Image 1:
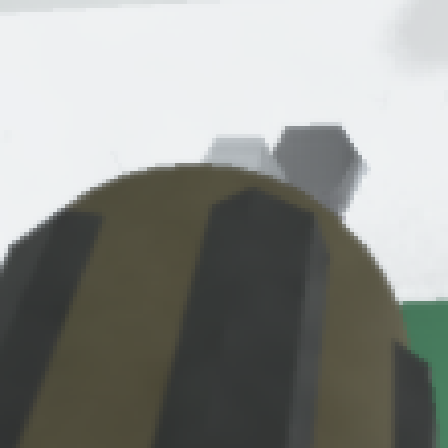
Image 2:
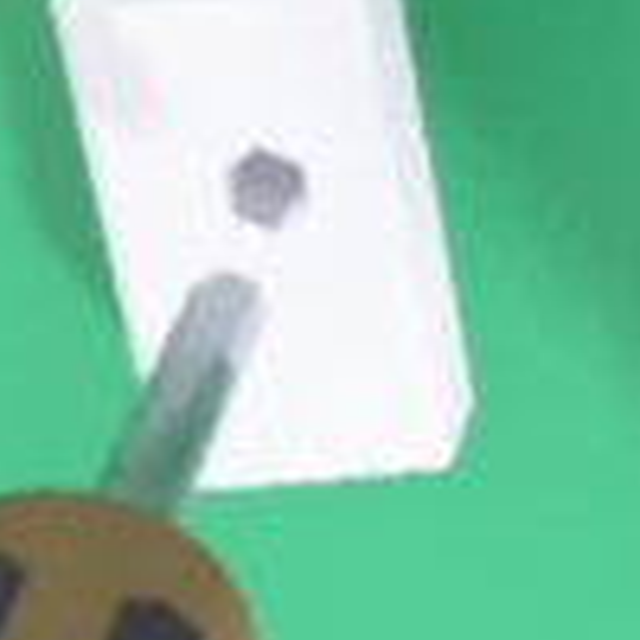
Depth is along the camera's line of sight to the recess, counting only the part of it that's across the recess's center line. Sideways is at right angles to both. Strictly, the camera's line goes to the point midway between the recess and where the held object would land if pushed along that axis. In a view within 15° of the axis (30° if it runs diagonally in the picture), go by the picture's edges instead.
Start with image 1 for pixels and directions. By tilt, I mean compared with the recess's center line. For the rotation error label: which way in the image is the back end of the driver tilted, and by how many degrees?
Left, 6°
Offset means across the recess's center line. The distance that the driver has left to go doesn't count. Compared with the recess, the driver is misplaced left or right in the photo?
Left
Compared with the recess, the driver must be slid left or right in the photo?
Right
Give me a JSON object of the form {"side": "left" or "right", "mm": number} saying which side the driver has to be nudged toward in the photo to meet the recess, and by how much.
{"side": "right", "mm": 4.5}
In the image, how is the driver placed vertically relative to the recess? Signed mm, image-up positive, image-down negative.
+1.3 mm
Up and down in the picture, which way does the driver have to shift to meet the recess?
Down
